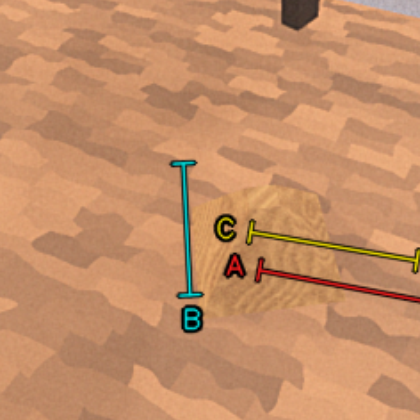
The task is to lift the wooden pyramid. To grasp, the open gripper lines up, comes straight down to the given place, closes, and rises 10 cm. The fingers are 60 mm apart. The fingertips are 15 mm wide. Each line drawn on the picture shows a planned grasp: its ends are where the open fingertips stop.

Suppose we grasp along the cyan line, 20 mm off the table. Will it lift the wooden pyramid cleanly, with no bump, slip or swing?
No.
